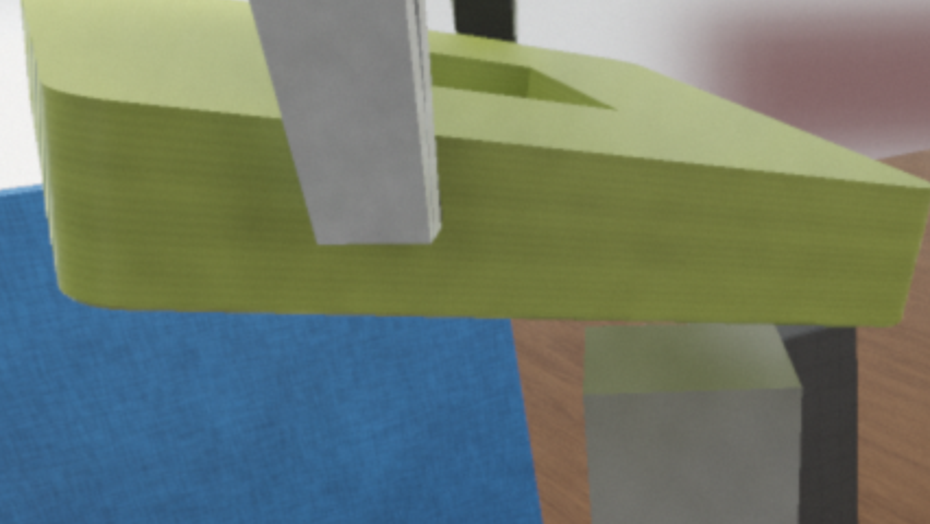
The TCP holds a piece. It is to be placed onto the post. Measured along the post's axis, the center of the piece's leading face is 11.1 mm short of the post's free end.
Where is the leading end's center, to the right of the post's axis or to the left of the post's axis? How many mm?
left, 16.5 mm
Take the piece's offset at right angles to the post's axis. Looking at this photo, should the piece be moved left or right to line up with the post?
It should be moved right.
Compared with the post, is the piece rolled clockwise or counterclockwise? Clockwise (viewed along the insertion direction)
counterclockwise
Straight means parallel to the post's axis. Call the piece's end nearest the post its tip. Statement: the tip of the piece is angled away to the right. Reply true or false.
false
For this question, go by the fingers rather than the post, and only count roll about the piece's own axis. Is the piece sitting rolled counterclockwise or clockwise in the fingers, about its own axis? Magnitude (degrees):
counterclockwise, 23°
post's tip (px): [686, 354]
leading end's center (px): [446, 207]
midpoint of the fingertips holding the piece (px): [454, 132]
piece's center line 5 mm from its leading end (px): [451, 133]
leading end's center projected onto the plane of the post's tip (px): [464, 359]
